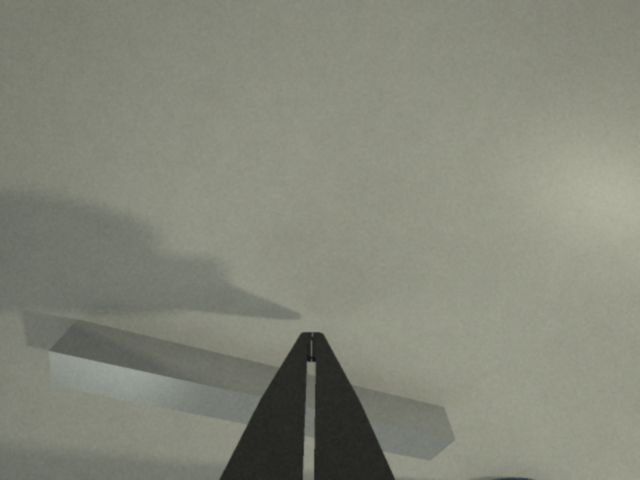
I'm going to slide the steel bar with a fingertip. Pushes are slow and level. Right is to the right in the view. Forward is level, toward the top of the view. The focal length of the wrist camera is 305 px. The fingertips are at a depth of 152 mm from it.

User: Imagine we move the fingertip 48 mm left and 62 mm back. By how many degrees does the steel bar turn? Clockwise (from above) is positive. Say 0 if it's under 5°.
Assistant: -19
